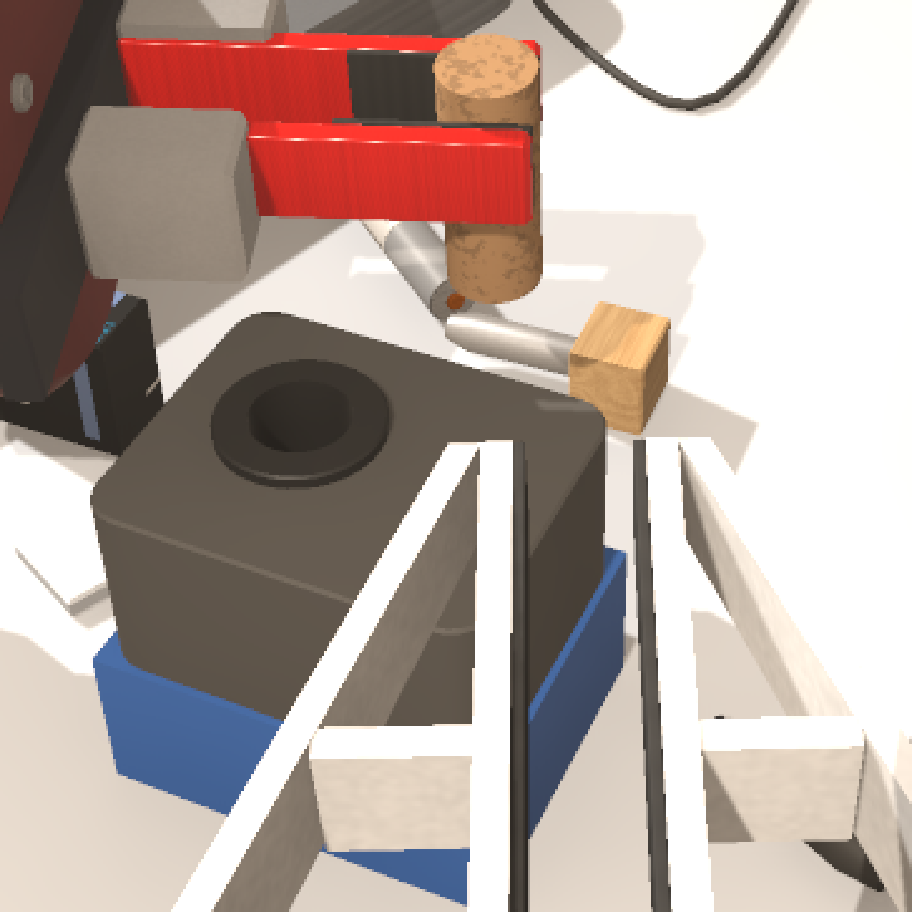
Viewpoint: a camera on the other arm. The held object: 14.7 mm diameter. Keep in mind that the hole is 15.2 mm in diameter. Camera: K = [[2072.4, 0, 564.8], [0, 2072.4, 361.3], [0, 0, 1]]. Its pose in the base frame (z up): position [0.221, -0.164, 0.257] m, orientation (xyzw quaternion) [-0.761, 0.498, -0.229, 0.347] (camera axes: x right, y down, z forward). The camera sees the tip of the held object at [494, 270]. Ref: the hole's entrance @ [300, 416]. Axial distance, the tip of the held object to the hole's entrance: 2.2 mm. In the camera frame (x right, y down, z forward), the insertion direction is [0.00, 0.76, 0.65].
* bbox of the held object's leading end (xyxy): [447, 238, 542, 304]
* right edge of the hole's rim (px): [353, 412]
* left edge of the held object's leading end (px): [447, 274]
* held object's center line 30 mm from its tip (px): [488, 117]
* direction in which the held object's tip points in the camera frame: [0.01, 0.70, 0.72]
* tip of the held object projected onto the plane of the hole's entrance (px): [495, 282]
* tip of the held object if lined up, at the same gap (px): [298, 404]
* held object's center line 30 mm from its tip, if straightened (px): [490, 106]
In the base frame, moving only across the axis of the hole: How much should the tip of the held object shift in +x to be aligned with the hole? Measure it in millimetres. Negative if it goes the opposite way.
-39
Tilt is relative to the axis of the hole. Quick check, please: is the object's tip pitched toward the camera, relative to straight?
No
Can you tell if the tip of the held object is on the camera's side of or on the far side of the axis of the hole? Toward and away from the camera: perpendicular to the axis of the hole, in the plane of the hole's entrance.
far side
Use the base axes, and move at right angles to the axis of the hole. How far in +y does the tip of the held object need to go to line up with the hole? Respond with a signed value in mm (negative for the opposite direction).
13
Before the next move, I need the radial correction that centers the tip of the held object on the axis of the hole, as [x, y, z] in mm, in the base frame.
[-39.0, 12.5, 0.0]
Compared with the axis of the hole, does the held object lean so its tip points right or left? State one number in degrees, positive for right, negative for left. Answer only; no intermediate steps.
1.1
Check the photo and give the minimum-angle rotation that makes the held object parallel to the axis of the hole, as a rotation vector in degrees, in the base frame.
[-1, 5, 0]
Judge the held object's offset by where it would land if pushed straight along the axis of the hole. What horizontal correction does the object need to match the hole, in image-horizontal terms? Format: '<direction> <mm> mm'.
left 30 mm
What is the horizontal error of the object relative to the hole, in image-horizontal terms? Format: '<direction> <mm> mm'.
right 30 mm
